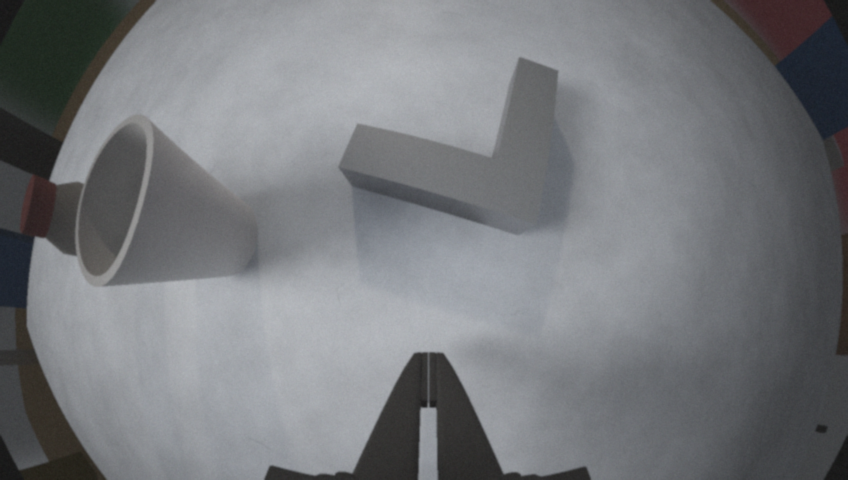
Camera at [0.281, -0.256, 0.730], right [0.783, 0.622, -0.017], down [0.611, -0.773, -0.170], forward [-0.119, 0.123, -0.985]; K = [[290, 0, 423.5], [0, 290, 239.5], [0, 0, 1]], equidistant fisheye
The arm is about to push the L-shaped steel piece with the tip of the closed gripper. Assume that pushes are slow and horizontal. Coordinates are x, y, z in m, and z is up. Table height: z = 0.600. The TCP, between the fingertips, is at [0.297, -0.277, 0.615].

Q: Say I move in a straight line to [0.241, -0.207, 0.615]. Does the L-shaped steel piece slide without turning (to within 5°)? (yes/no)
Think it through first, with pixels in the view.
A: The push goes from [428, 356] to [426, 146].
In the view, it goes mostly up.
The center of mass is at [481, 151].
The push's line passes left of the center of mass.
Pushing up, left of the center of mass, turns it clockwise.
Answer: no

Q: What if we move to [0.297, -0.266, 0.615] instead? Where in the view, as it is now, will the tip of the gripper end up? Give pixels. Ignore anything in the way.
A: [446, 335]

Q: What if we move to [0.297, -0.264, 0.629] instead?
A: [450, 335]

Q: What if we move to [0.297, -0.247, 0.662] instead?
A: [506, 303]

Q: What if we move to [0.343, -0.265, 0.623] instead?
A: [537, 399]

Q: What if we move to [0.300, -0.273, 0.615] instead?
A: [439, 352]
